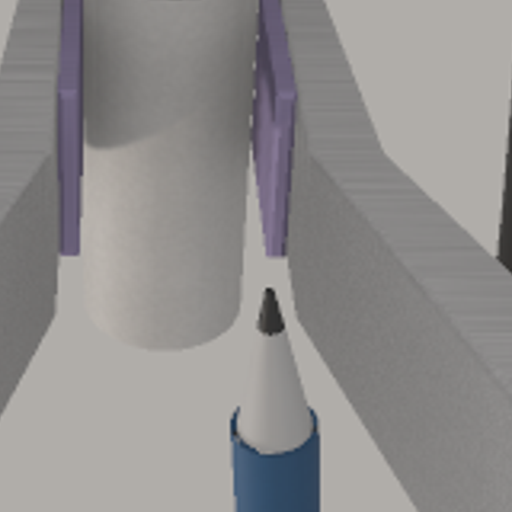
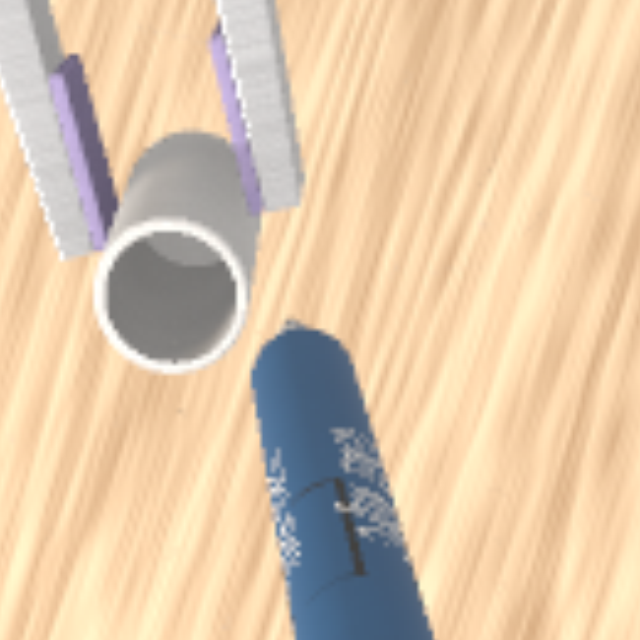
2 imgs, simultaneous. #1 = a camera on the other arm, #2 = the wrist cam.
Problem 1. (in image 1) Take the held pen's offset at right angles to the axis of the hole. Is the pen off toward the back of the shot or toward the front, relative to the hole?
Toward the back

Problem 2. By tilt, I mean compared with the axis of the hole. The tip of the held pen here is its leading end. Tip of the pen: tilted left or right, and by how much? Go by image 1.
Left by 5°

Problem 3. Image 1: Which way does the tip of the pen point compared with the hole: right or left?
Left

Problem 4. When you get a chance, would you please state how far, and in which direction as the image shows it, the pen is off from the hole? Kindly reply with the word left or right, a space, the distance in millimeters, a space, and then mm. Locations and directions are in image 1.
right 12 mm

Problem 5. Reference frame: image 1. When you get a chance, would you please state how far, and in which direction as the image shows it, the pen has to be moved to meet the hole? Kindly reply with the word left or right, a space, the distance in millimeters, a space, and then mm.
left 12 mm

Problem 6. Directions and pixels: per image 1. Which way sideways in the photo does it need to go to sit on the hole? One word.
left
